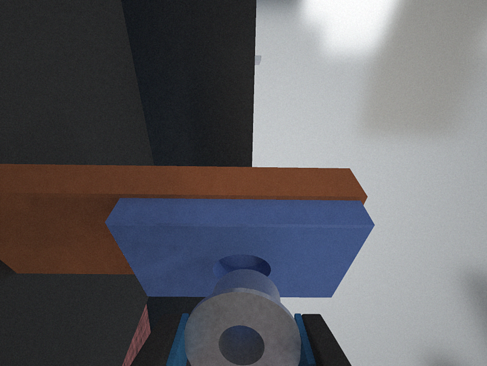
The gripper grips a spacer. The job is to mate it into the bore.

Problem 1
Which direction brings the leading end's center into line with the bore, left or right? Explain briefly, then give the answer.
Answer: Leading end at (246, 300), bore at (241, 270)
Gap along the axis ≈ 17.5 mm
Pushed straight in, it lands at (245, 261)
Its miss has a component of 3.8 px right
Scale that way ≈ 2.1 px/mm
Offset = 3.8 / 2.1 = 1.8 mm
Final answer: Left
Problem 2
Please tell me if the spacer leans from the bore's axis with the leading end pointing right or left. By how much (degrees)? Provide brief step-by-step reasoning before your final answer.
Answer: Leading end at (246, 300)
20 mm back along its center line: (241, 344)
If it were straight, that would be at (246, 363)
The difference has a component of 5.0 px left
At about 3.09 px/mm, that's 5.0 / 3.09 = 1.6 mm
Its back end leans asin(1.6 / 20) = 5° that way, so its leading end points right
Final answer: Right, 5 degrees
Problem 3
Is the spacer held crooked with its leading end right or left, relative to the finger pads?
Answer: Right
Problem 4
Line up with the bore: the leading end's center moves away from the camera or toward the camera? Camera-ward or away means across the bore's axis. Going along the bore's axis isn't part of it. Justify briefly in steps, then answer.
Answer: Leading end at (246, 300), bore at (241, 270)
Gap along the axis ≈ 17.5 mm
Pushed straight in, it lands at (245, 261)
Its miss has a component of 9.7 px toward the camera
Scale that way ≈ 1.13 px/mm
Offset = 9.7 / 1.13 = 8.6 mm
Final answer: Away
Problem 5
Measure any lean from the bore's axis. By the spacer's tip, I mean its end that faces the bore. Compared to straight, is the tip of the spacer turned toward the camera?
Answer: No
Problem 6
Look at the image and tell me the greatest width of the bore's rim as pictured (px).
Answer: 58 px
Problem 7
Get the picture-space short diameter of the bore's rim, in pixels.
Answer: 30 px
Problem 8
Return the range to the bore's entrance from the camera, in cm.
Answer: 11.6 cm
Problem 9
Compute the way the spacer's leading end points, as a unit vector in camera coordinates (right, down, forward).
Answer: [0.08, -0.17, 0.98]
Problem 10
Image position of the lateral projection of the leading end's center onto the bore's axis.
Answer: (241, 309)
